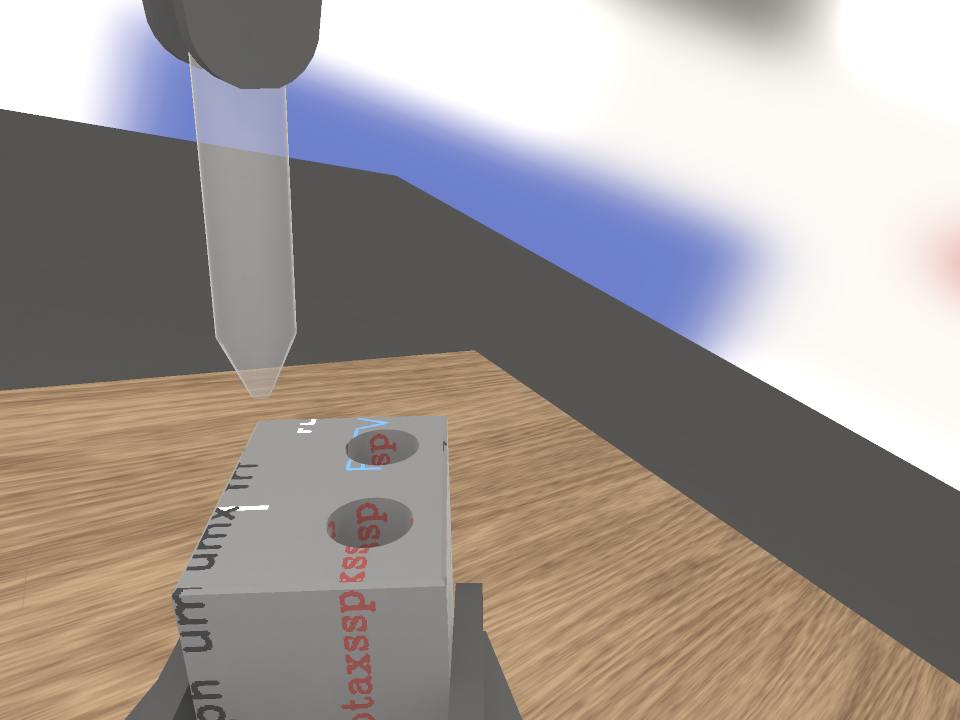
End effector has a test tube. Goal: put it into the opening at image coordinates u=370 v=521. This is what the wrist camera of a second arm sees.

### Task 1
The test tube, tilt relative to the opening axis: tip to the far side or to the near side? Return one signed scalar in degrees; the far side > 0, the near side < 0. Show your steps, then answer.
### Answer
If it were straight, the test tube would be seen about 66° from end-on
It's seen about 62° from end-on
Its back end leans 66 - 62 = 4° to the near side, so its tip points to the far side
=> 4
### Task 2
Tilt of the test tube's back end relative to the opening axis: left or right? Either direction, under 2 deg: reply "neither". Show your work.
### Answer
Tip at (260, 394)
30 mm back along its center line: (243, 139)
If it were straight, that would be at (225, 136)
The difference has a component of 18.1 px right
At about 9.98 px/mm, that's 18.1 / 9.98 = 1.8 mm
Its back end leans asin(1.8 / 30) = 3° that way, so its tip points left
=> Right
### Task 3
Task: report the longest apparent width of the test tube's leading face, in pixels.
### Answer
19 px
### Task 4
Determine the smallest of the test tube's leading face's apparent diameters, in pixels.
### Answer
9 px
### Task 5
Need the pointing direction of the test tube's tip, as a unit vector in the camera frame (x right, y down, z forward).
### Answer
[-0.06, 0.90, 0.44]
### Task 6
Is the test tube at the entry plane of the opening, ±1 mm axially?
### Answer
No
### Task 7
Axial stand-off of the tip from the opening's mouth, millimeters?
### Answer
18.7 mm
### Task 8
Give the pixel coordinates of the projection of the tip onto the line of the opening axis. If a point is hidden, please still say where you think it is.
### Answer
(359, 391)
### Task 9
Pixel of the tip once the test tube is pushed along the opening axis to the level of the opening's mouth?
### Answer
(278, 525)
